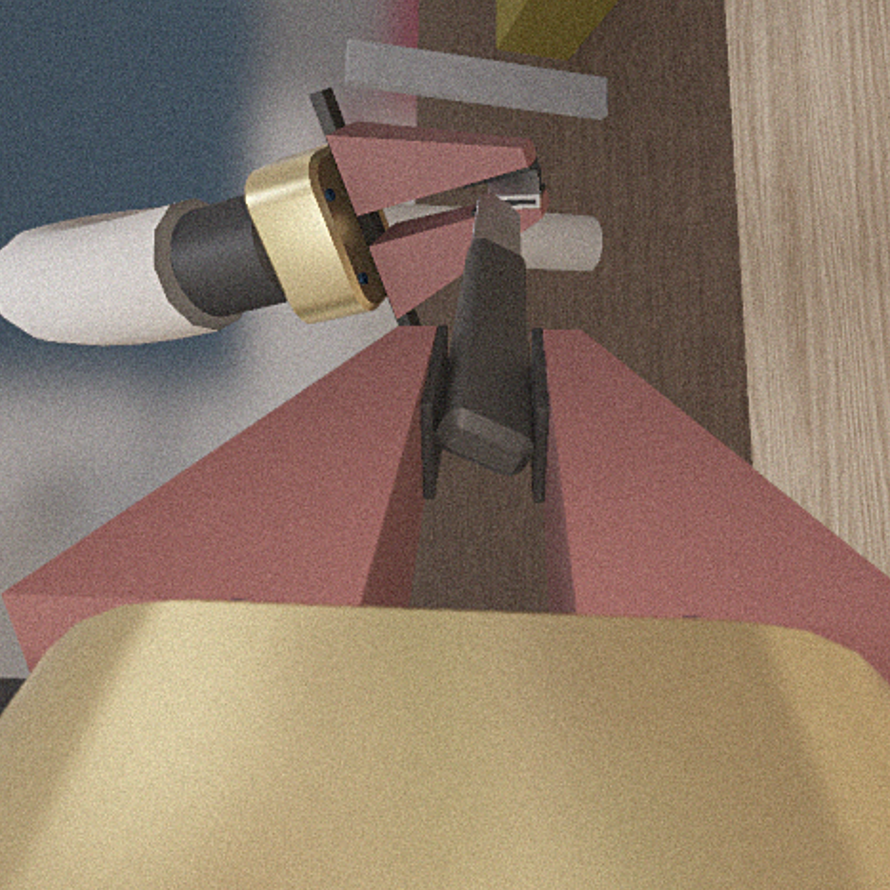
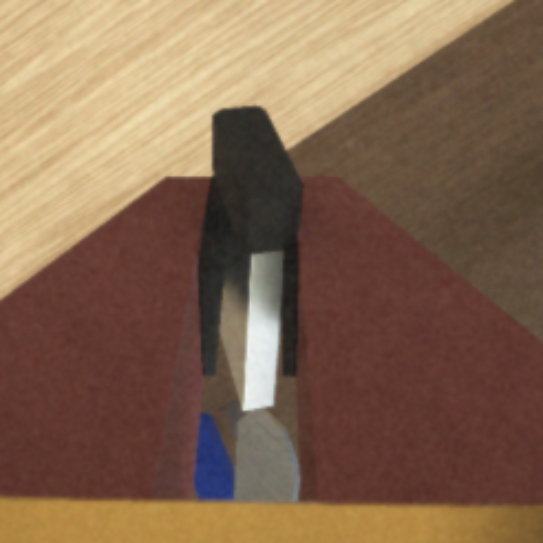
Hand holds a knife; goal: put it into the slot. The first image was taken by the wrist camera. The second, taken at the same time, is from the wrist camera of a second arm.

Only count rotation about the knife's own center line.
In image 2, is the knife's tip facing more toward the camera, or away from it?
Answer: toward

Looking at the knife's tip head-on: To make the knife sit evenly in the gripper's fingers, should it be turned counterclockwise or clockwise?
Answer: clockwise
